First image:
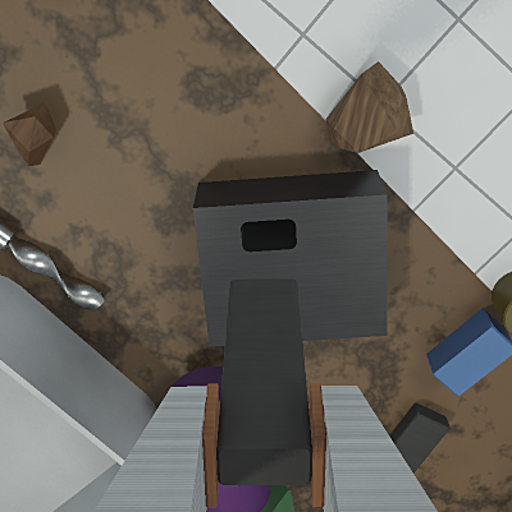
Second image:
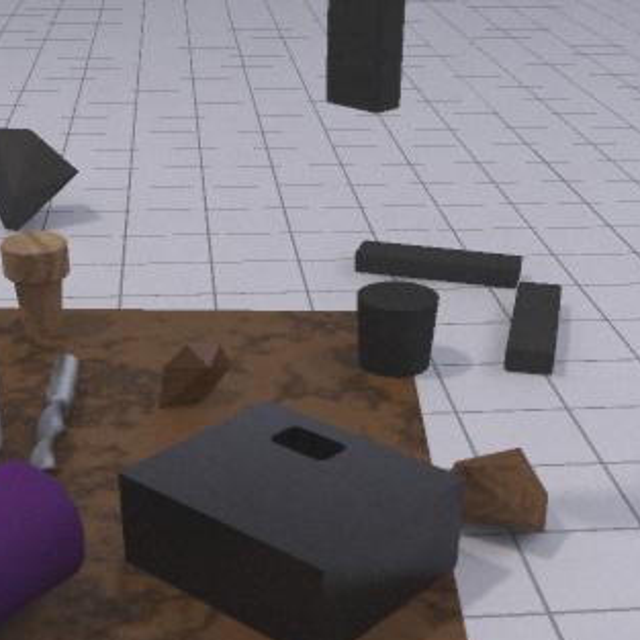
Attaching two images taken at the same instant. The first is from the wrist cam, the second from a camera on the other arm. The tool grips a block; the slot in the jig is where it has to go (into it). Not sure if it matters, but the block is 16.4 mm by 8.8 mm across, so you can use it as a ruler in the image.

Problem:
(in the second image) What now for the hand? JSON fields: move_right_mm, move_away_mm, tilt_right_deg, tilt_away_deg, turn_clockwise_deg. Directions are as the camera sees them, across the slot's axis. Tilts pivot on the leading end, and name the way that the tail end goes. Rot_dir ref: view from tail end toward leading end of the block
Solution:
{"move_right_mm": -10.8, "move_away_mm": -14.5, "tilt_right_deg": 0, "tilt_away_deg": 0, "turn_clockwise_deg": -4}
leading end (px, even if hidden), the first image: [263, 294]
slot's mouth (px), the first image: [268, 235]
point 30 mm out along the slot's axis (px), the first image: [269, 273]
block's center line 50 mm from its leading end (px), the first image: [264, 415]
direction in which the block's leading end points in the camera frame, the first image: [0.01, -0.47, 0.88]
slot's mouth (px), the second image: [308, 443]
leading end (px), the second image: [362, 105]
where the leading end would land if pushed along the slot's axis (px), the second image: [350, 418]
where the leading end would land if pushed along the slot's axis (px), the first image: [263, 185]
